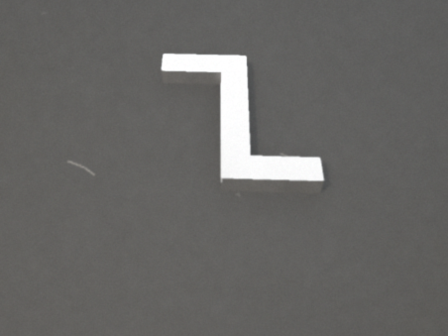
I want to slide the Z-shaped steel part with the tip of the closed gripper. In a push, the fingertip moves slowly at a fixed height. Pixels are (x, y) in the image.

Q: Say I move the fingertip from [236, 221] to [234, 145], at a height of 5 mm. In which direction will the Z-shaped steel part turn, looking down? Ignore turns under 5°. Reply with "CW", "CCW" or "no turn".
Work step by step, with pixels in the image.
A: In the image, it goes mostly up.
The center of mass is at [234, 117].
The push's line passes through the center of mass.
Pushing up, through the center of mass, slides it with almost no turn.
Answer: no turn
